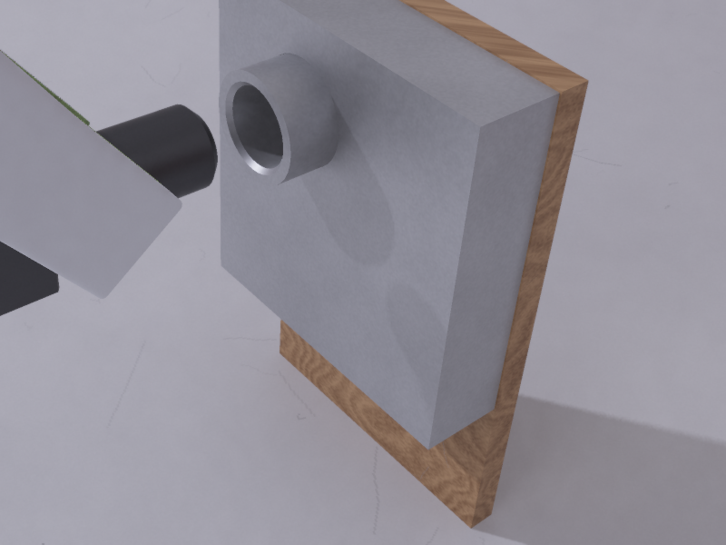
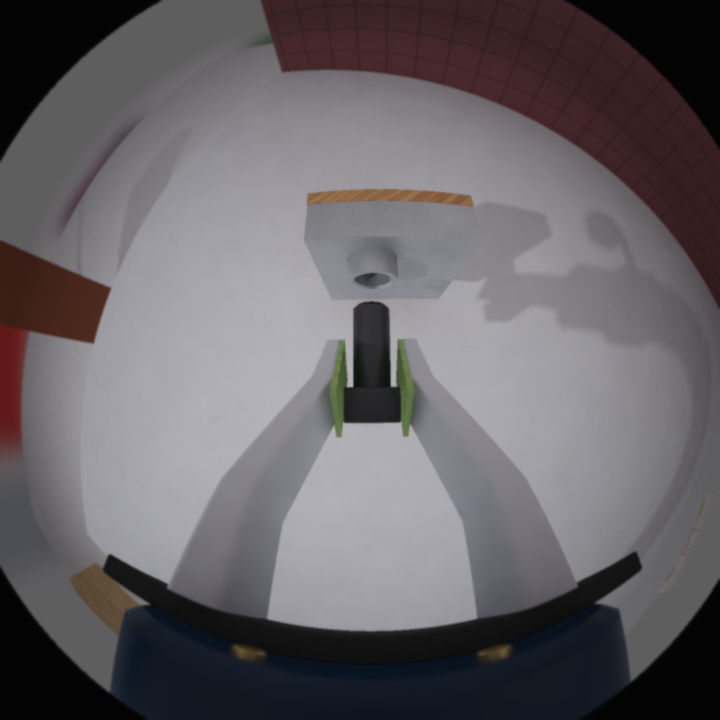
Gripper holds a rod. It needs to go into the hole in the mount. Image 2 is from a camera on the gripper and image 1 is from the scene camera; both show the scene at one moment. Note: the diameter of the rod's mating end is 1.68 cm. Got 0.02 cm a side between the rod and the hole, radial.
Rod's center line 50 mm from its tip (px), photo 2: (372, 416)
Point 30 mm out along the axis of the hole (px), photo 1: (121, 178)
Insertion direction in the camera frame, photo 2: [-0.01, -1.00, 0.08]
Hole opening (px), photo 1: (253, 128)
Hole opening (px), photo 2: (372, 281)
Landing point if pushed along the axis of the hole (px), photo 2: (370, 281)
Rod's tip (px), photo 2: (371, 305)
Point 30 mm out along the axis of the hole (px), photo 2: (374, 344)
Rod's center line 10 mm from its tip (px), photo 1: (154, 159)
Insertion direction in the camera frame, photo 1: [0.76, -0.37, 0.54]
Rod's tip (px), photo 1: (198, 143)
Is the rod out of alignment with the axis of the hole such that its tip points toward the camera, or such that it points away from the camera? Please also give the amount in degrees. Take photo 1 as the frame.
Toward, 0.1°
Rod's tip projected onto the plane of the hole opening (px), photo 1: (250, 124)
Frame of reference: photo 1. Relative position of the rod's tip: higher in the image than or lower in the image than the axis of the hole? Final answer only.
Higher
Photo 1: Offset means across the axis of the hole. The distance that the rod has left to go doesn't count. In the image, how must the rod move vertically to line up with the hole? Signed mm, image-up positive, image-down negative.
-1 mm
